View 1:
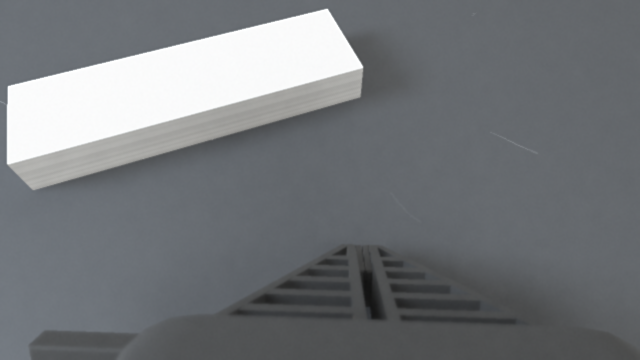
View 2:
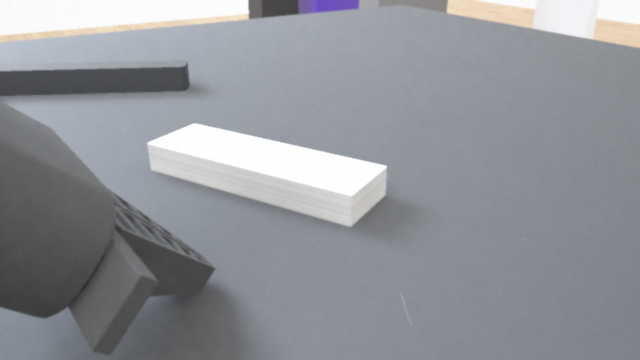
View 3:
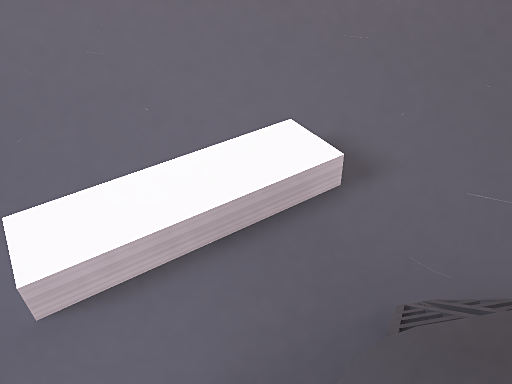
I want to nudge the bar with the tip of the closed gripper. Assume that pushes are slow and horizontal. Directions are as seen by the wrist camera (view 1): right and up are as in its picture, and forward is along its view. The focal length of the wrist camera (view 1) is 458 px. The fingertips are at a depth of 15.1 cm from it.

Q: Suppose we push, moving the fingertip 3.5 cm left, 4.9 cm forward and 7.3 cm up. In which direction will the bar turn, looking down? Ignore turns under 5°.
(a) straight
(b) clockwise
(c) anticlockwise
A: c

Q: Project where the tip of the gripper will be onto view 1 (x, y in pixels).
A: (270, 74)

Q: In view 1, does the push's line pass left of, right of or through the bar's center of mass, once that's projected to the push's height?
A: Right of it
